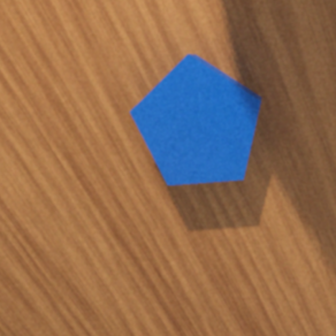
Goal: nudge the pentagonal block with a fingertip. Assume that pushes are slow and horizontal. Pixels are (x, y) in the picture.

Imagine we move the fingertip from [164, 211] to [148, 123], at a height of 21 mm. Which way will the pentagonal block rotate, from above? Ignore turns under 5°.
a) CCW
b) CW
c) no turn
b
